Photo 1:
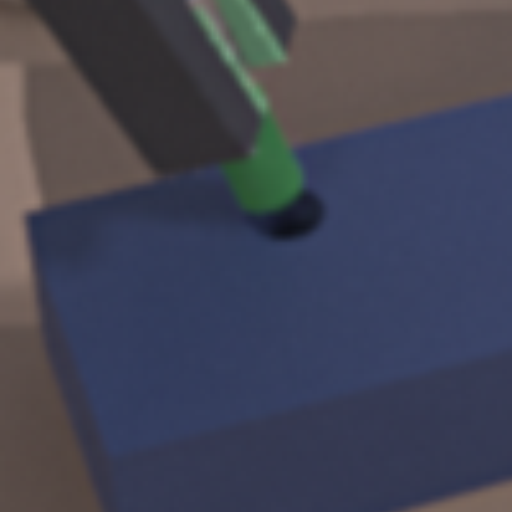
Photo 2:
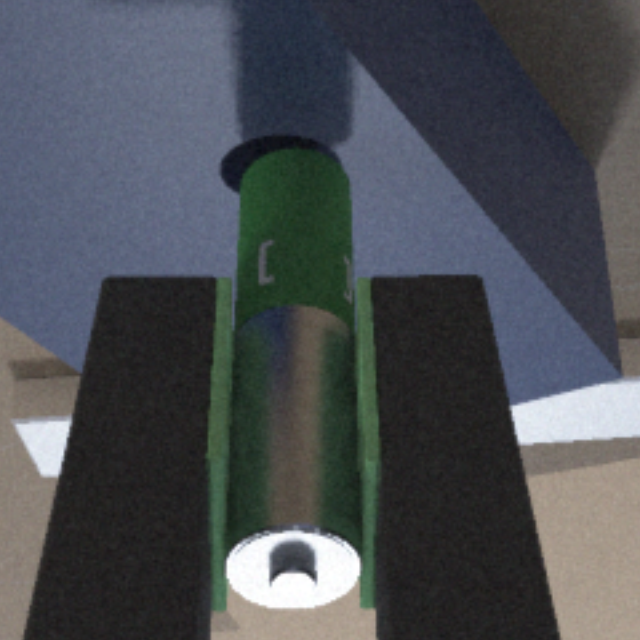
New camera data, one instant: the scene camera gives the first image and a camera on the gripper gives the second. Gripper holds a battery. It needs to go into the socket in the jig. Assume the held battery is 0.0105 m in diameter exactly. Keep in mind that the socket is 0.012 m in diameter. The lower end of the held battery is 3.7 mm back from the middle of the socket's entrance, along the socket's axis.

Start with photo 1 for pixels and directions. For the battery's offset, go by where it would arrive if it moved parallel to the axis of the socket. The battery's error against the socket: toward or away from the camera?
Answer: Away

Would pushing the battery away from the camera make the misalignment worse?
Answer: Yes

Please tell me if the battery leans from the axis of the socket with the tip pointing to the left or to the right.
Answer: right
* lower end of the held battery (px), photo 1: [271, 189]
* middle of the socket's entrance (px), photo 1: [286, 213]
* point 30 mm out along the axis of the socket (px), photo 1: [272, 74]
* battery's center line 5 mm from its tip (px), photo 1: [260, 167]
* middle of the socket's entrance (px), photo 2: [281, 170]
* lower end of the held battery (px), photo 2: [295, 188]
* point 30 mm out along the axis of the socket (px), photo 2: [285, 454]
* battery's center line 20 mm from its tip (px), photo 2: [294, 340]
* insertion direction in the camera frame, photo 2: [-0.06, -0.83, 0.56]
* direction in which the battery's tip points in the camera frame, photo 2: [-0.05, -0.65, 0.76]
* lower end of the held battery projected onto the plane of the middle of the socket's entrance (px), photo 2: [295, 155]
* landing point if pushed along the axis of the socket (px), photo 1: [272, 206]
